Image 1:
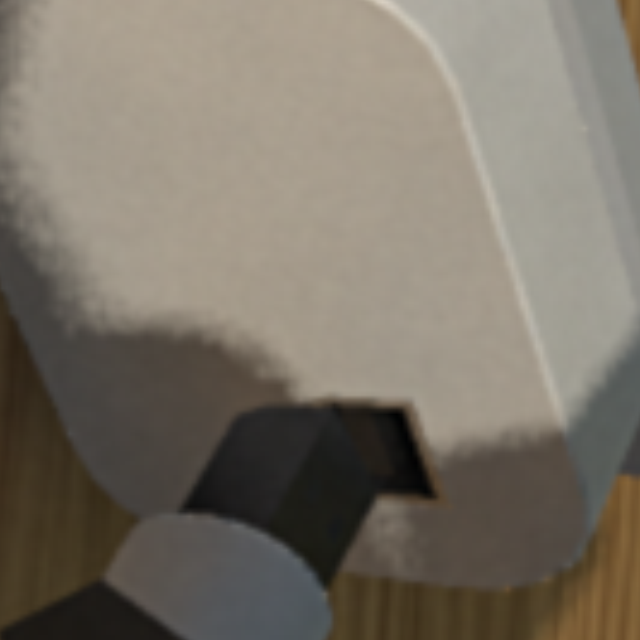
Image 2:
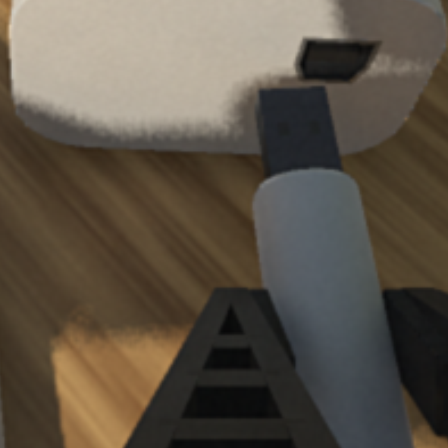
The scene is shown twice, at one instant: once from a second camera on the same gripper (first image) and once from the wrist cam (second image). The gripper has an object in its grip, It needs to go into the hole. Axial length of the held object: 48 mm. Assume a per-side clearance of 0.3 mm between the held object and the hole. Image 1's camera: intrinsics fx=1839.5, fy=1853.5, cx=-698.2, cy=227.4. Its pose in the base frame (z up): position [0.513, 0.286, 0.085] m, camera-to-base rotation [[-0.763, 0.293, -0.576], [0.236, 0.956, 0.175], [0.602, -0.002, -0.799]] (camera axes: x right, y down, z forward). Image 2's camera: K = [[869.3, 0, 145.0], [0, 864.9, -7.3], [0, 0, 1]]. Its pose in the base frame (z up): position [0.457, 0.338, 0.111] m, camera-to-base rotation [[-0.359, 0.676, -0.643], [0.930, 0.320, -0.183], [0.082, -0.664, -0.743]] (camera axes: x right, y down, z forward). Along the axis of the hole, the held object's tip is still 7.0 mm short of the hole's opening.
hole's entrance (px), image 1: (362, 448)
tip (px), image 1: (305, 444)
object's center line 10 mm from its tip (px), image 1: (244, 551)
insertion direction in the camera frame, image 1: [0.63, -0.62, 0.47]
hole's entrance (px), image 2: (333, 61)
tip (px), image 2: (287, 102)
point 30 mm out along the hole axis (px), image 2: (375, 289)
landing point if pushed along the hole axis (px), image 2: (281, 56)
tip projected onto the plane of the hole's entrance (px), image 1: (341, 377)
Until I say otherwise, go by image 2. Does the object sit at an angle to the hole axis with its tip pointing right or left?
left
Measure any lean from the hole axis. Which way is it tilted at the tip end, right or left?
left
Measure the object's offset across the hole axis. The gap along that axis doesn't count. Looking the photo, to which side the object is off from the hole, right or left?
Left
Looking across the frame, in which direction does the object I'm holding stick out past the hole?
To the left.
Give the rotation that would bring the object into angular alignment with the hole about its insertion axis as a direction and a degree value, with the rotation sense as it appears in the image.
clockwise 5 deg
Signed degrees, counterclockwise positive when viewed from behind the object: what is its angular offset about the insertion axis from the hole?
+5
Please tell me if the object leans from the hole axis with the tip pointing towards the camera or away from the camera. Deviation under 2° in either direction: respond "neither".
towards
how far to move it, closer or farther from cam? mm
farther, 2.5 mm
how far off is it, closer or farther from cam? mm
closer, 2.5 mm
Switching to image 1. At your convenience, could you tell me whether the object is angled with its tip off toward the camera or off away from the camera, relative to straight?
Toward
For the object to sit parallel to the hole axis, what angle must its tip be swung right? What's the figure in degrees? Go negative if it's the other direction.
-1
